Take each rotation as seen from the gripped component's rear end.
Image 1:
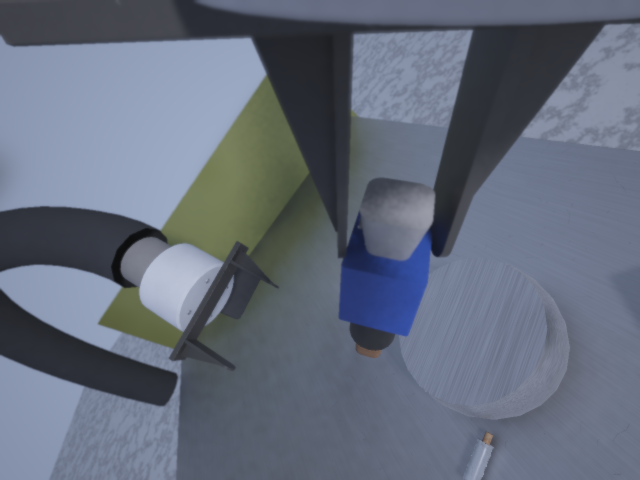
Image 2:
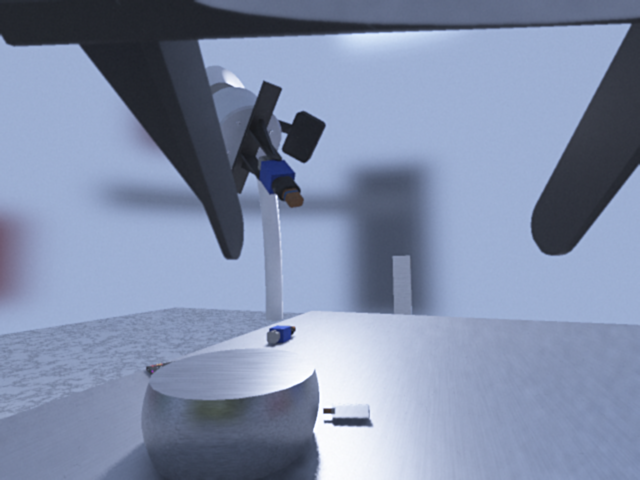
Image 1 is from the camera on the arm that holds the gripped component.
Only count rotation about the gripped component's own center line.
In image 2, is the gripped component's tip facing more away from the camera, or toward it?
toward
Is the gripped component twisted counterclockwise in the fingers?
no
